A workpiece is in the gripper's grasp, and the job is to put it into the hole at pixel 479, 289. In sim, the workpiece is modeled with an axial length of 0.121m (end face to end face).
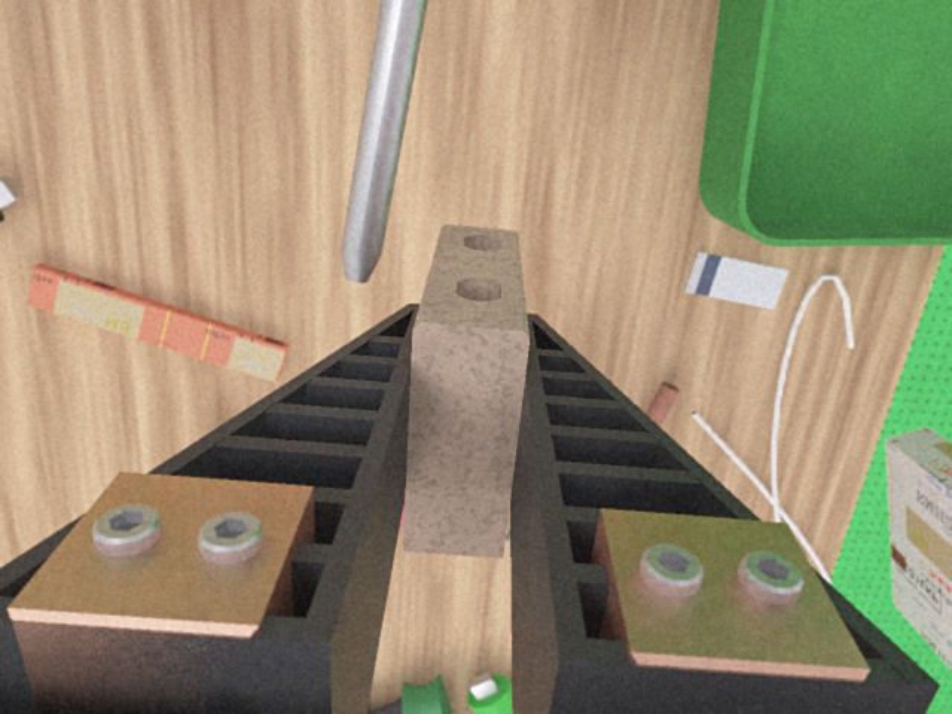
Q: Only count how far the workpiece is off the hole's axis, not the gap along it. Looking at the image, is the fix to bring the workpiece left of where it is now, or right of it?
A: The fix is to bring it right.
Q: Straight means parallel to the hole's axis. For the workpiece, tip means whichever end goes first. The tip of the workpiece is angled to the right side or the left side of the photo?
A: It is angled to the left side.
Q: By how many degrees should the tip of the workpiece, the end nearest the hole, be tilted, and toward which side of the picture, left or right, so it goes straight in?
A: 9° to the right
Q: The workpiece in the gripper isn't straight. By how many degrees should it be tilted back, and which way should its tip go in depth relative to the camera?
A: 5°, tip away from the camera
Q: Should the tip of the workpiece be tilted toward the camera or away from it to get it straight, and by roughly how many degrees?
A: Away from the camera, 5°
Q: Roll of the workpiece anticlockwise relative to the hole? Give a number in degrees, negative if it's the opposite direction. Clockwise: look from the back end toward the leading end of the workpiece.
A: 2
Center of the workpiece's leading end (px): [357, 277]
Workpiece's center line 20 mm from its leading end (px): [380, 143]
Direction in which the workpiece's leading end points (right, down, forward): [-0.23, 0.91, 0.33]
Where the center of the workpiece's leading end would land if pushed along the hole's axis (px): [357, 281]
